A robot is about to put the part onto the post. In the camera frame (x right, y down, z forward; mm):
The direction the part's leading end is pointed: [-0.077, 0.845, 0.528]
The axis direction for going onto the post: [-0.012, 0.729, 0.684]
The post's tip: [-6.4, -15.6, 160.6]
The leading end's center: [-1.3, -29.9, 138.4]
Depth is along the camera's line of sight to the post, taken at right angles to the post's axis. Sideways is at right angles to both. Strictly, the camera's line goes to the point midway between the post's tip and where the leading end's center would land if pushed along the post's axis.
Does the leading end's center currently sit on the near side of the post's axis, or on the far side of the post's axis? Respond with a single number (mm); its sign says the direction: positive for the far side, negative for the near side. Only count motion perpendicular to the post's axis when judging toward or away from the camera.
-6.6

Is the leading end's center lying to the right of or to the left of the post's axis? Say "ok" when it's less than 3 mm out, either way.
right

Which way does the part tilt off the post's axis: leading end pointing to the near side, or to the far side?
near side

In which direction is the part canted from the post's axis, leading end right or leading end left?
left
